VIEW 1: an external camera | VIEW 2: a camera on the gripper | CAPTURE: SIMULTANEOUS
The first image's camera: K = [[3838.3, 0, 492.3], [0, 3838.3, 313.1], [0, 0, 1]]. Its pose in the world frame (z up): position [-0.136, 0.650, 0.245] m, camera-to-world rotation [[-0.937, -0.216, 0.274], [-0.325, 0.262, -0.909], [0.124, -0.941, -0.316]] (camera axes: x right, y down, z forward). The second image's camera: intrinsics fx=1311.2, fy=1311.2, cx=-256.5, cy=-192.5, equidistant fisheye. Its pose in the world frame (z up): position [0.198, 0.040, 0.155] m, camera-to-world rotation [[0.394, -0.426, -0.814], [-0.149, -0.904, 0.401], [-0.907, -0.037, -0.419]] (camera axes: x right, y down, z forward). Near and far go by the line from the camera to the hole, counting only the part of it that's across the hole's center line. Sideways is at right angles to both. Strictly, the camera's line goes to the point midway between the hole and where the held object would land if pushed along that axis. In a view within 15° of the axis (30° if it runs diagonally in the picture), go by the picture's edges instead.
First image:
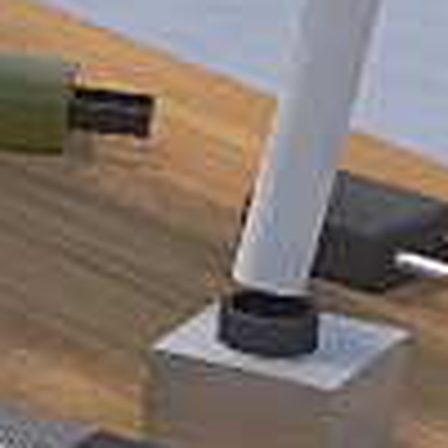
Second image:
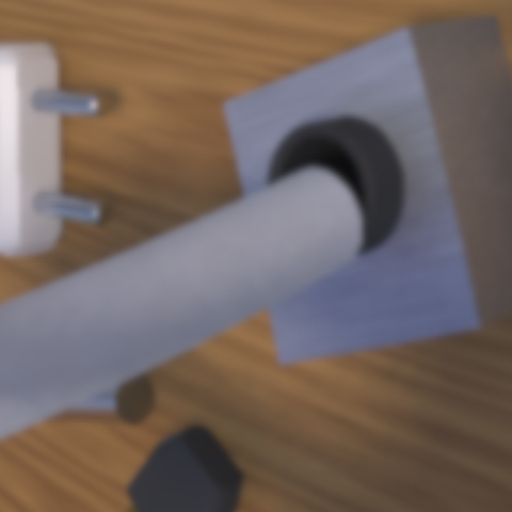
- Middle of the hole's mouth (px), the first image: (270, 304)
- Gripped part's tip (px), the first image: (268, 284)
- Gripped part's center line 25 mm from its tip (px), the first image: (303, 150)
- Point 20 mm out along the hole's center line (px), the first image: (282, 197)
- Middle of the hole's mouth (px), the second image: (316, 193)
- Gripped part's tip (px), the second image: (321, 218)
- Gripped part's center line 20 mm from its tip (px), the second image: (205, 277)
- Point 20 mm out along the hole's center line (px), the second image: (204, 219)
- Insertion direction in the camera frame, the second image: [0.91, 0.04, 0.42]
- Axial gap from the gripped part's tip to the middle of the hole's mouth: 2.5 mm
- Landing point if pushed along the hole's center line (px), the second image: (334, 215)
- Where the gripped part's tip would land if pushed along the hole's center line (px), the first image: (266, 297)
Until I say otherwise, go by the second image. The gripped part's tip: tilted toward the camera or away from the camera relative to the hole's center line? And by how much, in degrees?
5 deg toward
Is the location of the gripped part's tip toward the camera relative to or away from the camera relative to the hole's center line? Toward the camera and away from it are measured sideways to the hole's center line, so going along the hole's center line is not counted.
Toward
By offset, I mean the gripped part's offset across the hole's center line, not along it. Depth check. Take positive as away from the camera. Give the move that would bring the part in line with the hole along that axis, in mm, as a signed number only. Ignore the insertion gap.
+2.2
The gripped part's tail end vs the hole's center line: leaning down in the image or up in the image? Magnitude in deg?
10 deg down
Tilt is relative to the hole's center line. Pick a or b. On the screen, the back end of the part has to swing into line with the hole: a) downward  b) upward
b
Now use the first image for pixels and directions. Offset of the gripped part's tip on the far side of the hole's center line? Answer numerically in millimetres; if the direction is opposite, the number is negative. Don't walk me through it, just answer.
3.8
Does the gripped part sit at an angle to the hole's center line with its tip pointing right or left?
Left
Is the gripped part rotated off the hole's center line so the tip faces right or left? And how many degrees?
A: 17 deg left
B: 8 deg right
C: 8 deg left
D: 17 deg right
C
